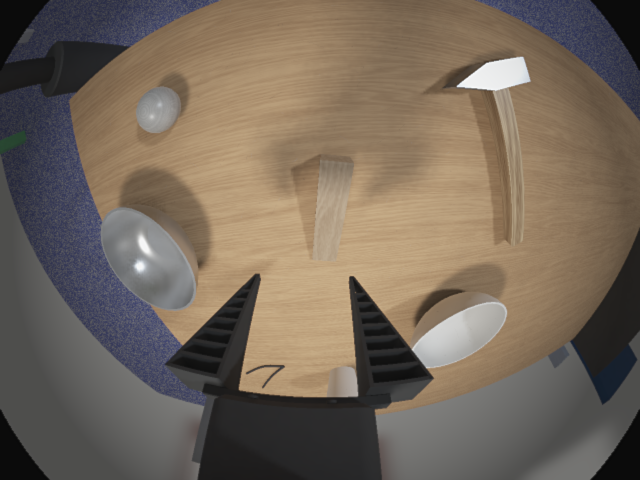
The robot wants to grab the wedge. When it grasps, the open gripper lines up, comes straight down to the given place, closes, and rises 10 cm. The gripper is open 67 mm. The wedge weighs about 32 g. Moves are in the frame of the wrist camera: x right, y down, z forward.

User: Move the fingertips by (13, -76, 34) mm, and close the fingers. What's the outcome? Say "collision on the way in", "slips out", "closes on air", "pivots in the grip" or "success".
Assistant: success

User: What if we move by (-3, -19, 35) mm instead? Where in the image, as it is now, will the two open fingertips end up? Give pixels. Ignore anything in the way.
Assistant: (267, 250) and (341, 251)

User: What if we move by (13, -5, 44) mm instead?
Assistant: (285, 264) and (356, 265)

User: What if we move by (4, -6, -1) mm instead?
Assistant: (264, 269) and (354, 271)

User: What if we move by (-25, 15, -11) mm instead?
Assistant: (226, 296) and (315, 302)
